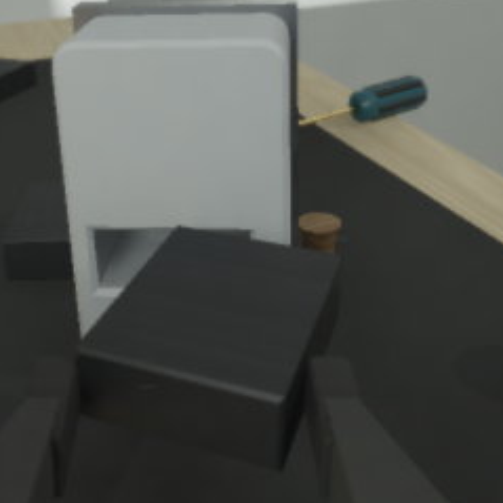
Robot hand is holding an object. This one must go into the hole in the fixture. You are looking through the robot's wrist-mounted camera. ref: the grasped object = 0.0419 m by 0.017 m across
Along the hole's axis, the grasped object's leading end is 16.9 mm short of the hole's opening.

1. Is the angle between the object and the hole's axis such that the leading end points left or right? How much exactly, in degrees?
14° right

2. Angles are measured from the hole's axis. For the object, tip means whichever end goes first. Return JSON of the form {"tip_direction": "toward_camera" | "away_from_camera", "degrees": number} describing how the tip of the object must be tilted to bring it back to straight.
{"tip_direction": "away_from_camera", "degrees": 4}

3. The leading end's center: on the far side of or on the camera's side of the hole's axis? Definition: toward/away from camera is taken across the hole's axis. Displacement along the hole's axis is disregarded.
camera's side

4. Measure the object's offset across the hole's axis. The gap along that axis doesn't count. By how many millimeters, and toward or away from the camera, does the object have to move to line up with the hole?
14 mm away from the camera.

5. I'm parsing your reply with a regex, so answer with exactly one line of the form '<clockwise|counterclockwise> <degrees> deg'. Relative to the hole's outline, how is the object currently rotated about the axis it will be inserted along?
clockwise 2 deg

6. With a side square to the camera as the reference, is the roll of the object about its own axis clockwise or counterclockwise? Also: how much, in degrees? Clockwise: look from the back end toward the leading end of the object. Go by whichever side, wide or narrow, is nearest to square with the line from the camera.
25° counterclockwise

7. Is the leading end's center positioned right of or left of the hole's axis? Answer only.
right

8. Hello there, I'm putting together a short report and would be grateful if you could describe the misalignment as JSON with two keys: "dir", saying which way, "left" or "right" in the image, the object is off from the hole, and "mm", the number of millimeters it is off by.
{"dir": "right", "mm": 22}

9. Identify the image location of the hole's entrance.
[171, 263]

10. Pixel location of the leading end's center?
[257, 268]

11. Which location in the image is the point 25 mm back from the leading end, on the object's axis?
[224, 324]

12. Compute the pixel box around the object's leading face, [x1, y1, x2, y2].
[182, 227, 339, 311]

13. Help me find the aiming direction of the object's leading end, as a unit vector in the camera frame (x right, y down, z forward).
[0.36, -0.32, 0.88]

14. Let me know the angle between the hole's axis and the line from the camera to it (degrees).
31

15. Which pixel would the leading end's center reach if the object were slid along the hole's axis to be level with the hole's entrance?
[260, 235]

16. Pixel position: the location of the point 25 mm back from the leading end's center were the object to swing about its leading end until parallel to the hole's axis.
[252, 326]
